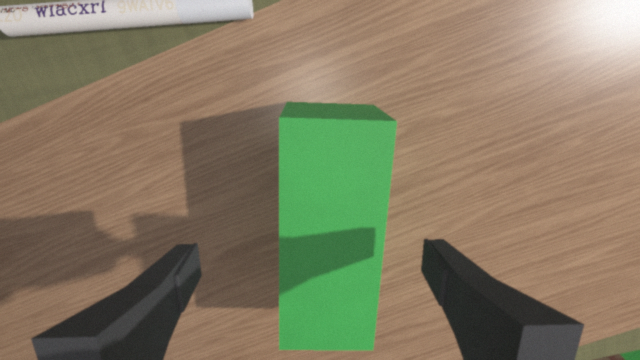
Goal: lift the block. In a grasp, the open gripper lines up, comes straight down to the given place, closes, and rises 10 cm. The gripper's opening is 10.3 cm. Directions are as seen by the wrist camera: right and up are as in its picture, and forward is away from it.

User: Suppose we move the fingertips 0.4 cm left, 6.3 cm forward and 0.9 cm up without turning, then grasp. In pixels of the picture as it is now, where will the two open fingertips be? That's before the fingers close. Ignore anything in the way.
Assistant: (227, 223) and (388, 220)

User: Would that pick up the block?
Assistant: Yes.
